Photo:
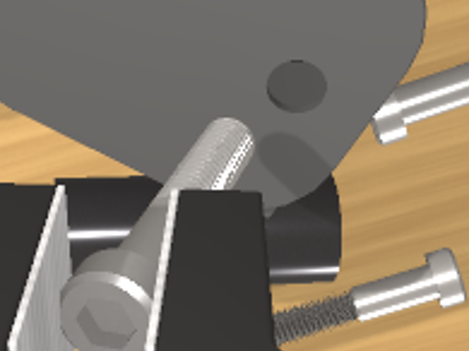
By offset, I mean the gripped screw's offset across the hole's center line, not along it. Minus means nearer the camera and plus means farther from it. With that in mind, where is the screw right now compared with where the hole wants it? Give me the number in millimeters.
+5 mm
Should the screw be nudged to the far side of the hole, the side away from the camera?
No
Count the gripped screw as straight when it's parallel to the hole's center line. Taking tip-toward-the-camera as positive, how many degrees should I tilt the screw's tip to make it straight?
6 degrees
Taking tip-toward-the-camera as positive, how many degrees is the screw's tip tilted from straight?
-6 degrees
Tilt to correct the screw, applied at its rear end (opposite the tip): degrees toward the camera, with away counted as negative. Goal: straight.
-6°
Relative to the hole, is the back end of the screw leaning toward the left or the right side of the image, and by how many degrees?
Toward the left side, 14 degrees
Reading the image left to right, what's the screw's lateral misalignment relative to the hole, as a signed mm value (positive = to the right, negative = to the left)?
-10 mm
